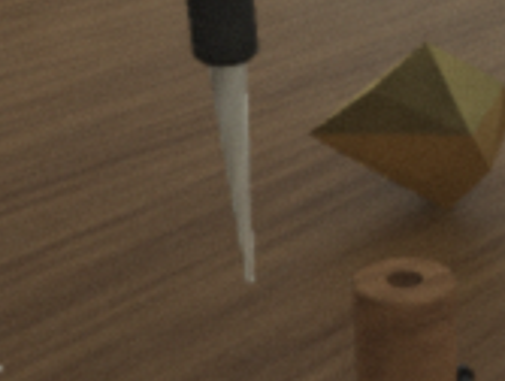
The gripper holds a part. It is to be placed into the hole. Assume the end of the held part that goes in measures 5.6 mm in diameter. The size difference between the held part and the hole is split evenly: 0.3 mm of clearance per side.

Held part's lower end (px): (249, 280)
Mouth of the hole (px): (404, 278)
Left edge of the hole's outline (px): (384, 279)
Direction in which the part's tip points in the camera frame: [0.02, 0.85, 0.53]
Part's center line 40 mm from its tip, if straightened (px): (225, 28)
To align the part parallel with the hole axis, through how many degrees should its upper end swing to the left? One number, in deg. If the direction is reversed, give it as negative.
0
